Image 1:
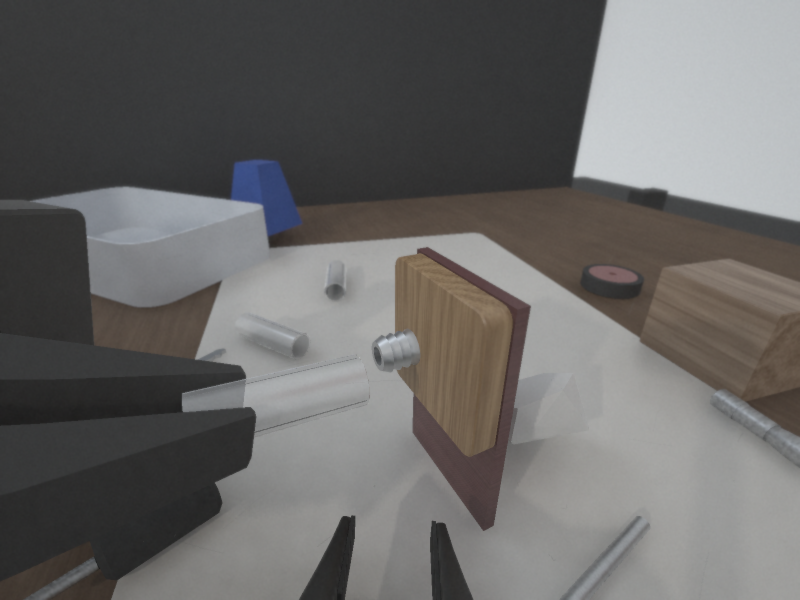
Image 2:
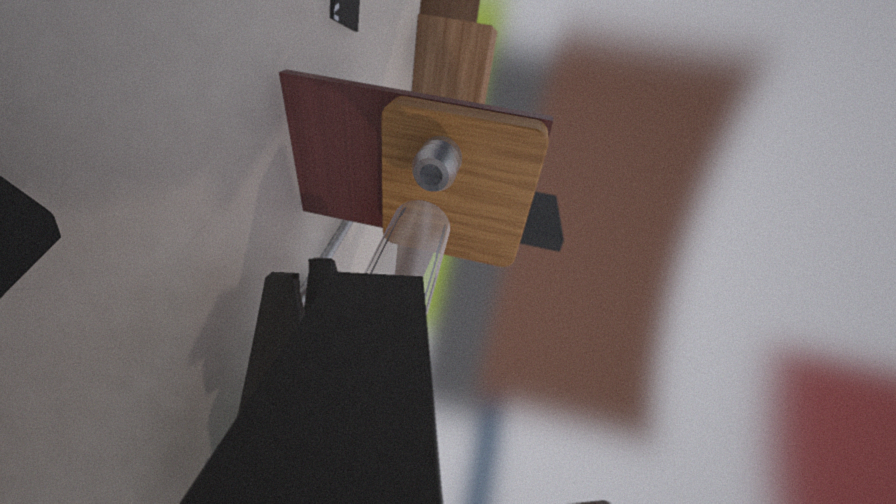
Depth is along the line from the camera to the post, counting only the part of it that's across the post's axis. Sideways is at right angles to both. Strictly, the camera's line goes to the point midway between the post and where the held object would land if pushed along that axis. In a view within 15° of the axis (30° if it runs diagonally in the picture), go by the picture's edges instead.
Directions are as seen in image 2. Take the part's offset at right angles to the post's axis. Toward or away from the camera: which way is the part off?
Away from the camera
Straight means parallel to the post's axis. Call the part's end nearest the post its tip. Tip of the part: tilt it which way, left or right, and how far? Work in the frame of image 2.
2.6° to the right
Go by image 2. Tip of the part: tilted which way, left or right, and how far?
2.6° to the left
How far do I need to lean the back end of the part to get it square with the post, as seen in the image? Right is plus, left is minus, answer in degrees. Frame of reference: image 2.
-2.6°
